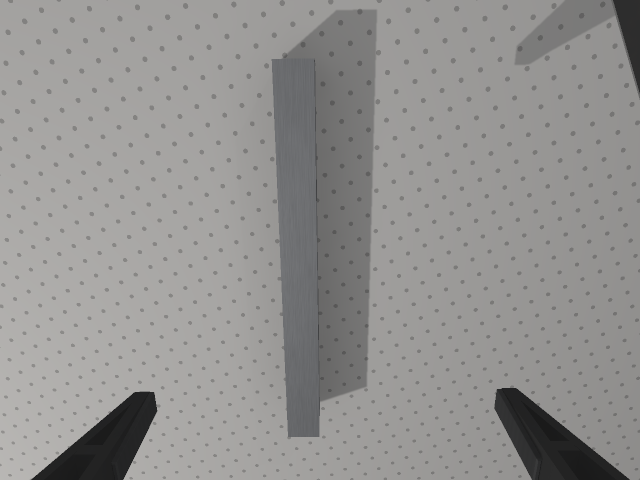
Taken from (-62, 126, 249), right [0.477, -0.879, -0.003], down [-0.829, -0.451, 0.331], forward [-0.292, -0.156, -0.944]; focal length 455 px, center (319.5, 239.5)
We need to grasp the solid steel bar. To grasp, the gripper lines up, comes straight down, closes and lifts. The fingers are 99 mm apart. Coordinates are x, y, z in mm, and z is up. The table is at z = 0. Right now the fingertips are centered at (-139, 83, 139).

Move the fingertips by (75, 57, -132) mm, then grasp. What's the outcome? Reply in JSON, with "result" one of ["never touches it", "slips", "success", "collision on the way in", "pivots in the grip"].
{"result": "pivots in the grip"}

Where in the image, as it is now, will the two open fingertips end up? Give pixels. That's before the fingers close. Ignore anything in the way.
(197, 71) and (395, 68)

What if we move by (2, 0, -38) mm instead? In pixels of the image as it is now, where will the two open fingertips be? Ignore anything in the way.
(192, 329) and (461, 327)
